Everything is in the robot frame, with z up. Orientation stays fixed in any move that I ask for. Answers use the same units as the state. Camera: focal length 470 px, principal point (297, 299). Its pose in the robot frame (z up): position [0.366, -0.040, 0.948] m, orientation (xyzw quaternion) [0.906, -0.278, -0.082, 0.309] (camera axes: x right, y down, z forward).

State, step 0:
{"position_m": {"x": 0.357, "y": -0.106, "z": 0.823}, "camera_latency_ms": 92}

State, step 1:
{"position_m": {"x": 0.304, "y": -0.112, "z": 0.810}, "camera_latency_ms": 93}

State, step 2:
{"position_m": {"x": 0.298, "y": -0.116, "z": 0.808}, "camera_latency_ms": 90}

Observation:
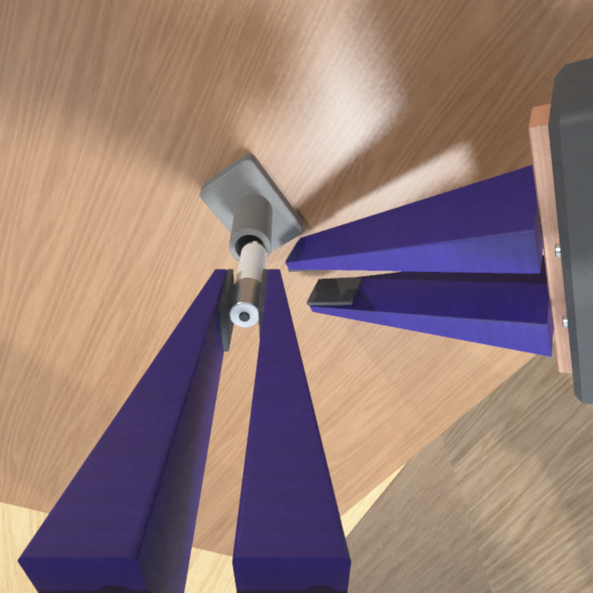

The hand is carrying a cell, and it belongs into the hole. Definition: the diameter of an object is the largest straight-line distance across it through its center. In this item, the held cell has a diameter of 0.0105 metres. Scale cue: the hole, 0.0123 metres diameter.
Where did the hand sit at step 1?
{"x": 0.304, "y": -0.112, "z": 0.810}

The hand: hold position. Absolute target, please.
{"x": 0.298, "y": -0.116, "z": 0.808}

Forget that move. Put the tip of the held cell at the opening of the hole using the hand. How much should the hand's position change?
{"x": 0.000, "y": 0.003, "z": 0.000}
